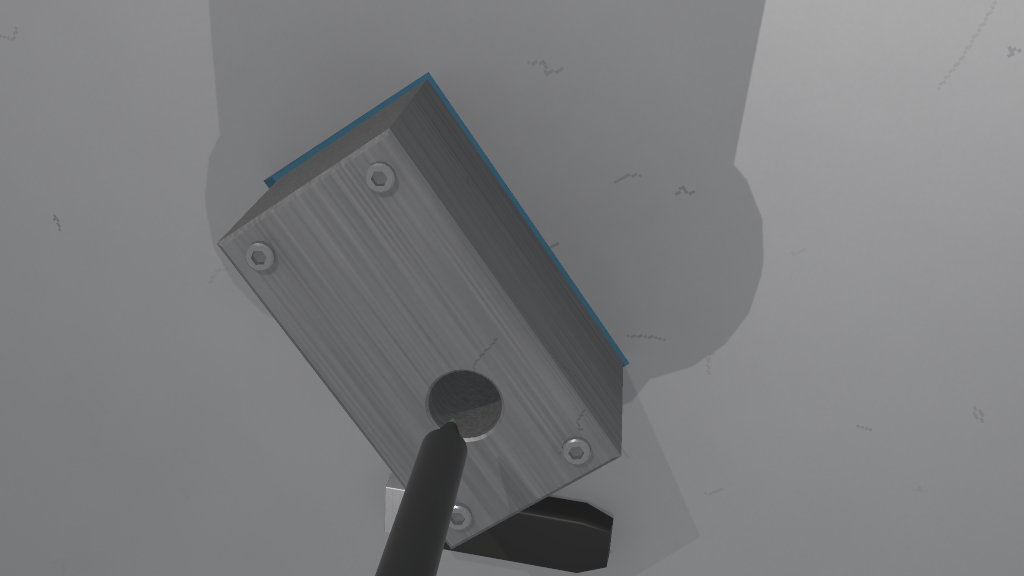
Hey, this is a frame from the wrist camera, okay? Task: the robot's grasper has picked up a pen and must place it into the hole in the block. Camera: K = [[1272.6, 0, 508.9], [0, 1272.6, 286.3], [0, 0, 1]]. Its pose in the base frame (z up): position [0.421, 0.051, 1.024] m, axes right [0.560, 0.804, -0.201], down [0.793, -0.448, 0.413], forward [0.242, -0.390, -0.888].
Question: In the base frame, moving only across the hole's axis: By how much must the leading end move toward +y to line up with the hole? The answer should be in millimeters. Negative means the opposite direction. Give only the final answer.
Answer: -2.4
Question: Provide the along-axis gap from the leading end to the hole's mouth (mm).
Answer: 14.4 mm
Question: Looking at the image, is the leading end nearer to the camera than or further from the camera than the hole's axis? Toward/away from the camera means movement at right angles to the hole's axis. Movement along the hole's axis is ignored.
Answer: Nearer
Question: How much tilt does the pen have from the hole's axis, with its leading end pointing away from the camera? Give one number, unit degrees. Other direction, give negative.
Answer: 5.3
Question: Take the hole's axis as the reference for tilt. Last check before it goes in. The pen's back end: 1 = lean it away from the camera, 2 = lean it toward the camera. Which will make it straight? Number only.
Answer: 1
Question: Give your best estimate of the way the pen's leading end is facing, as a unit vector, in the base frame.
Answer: [0.06, -0.20, -0.98]
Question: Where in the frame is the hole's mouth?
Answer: (464, 406)
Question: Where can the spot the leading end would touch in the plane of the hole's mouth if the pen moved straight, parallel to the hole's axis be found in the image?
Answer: (464, 382)
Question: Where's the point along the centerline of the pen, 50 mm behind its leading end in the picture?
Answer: (406, 573)
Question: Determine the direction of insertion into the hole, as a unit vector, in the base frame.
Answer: [0.00, -0.13, -0.99]
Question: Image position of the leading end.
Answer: (453, 420)
